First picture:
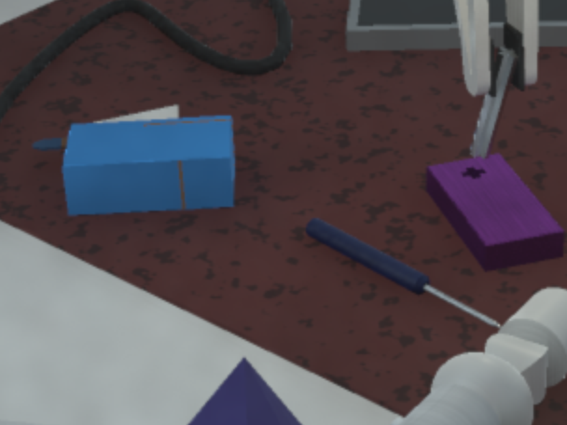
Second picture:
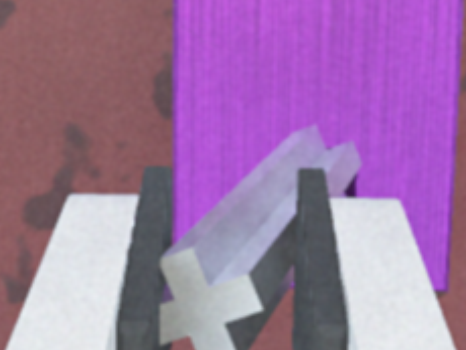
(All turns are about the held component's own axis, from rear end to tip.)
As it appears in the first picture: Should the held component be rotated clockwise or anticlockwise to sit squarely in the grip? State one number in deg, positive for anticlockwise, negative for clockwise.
-24.2

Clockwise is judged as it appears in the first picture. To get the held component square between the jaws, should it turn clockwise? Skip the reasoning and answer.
yes

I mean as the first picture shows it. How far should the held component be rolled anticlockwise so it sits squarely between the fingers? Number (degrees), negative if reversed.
-24.2

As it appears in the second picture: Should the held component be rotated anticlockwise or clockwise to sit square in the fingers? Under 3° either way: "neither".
clockwise

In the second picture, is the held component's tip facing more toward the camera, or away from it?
away
